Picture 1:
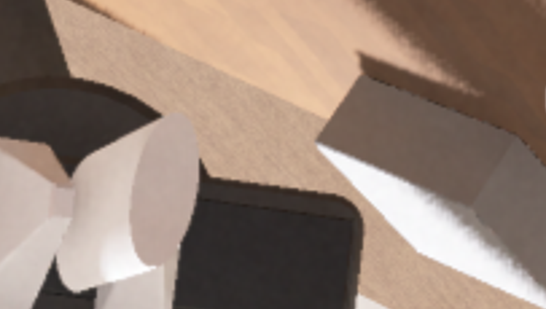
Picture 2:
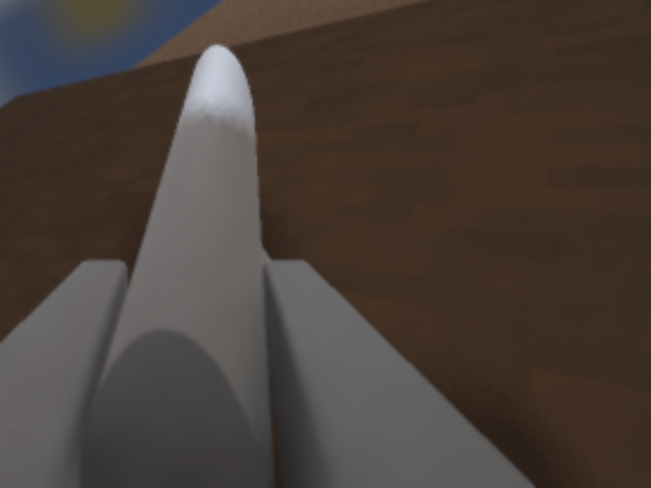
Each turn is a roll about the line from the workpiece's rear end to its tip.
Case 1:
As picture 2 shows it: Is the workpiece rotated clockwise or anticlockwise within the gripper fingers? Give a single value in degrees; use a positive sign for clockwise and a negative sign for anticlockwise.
-3.1
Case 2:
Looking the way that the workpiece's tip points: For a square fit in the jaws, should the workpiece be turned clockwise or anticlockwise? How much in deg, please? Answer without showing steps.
3.1° clockwise
